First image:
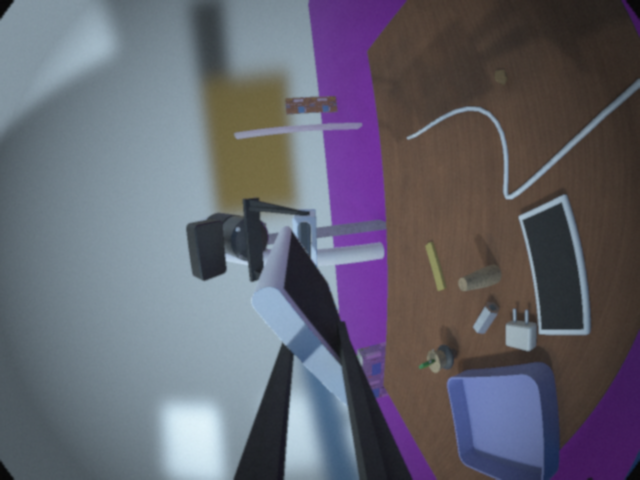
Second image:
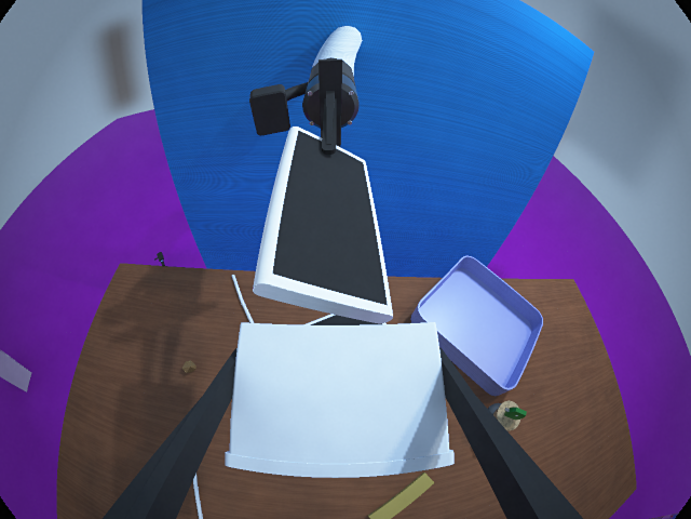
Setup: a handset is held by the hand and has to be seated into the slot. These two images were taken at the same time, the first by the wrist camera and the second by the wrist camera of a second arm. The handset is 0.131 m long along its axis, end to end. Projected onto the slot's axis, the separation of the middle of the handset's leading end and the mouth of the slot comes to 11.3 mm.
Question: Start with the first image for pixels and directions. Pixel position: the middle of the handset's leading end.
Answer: x=304, y=259
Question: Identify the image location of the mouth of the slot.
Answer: x=305, y=258
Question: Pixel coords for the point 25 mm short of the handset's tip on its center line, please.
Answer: x=305, y=268
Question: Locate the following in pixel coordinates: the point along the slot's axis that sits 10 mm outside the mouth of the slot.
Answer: x=305, y=262
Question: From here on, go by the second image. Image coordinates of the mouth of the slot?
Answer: x=338, y=333
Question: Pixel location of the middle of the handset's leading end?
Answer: x=330, y=307
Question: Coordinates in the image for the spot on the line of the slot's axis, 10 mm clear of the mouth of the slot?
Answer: x=338, y=310
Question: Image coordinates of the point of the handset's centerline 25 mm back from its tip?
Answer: x=329, y=259
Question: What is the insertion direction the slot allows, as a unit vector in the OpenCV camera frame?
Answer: [0.02, 0.84, -0.55]
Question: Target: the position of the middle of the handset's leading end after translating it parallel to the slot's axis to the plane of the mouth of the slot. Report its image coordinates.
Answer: x=330, y=333
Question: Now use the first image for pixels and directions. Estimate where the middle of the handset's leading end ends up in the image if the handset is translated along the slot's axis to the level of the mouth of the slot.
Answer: x=305, y=255
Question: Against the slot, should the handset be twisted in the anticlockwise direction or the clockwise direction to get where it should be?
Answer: clockwise
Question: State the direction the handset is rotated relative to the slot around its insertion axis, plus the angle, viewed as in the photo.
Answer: counterclockwise, 31°
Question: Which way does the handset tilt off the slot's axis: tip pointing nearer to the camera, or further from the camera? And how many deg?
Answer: 2° further
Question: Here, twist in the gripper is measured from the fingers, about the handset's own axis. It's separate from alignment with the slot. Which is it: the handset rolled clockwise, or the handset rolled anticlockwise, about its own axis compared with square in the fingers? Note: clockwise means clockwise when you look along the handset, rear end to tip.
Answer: Anticlockwise
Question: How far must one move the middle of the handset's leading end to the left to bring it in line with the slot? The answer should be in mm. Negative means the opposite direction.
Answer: -0.4
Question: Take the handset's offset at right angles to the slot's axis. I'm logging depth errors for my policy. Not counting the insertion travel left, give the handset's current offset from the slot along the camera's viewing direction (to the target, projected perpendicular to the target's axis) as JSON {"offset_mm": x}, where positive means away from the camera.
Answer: {"offset_mm": -3.2}
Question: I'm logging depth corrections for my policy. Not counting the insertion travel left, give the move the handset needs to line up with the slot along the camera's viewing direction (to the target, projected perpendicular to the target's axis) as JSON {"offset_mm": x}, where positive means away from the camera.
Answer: {"offset_mm": 3.2}
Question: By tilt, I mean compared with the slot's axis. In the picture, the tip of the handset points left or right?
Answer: left
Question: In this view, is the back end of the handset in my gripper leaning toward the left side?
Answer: No
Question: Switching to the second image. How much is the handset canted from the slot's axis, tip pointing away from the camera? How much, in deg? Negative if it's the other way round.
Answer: -4
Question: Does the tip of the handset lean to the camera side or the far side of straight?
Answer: It leans to the camera side, by 4°.
